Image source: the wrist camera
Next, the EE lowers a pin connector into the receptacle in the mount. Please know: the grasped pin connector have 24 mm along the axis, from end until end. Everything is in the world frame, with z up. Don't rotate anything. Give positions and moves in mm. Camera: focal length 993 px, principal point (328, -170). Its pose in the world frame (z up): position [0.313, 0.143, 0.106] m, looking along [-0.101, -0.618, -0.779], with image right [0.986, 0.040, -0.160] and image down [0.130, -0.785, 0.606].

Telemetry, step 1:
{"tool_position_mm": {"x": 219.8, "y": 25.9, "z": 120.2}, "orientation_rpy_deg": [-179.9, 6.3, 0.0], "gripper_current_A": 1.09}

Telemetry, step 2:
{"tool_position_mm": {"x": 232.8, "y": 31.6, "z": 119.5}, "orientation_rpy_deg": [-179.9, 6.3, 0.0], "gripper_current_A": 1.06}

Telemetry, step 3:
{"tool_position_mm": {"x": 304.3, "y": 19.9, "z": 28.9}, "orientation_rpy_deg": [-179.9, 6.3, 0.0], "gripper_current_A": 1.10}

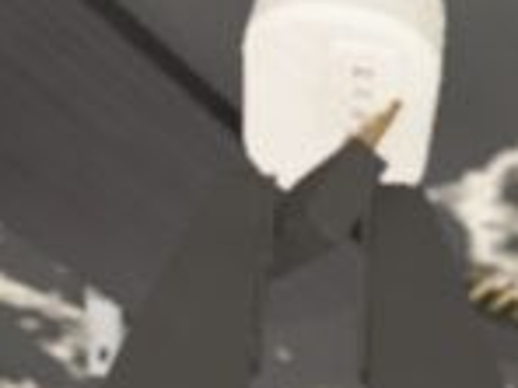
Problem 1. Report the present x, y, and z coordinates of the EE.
{"x": 304.3, "y": 19.9, "z": 28.9}

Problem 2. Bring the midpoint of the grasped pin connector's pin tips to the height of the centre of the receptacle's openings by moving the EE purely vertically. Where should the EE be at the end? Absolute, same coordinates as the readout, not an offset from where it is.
{"x": 304.3, "y": 19.9, "z": 27.2}

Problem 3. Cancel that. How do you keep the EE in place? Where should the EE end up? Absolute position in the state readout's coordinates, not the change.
{"x": 304.3, "y": 19.9, "z": 28.9}
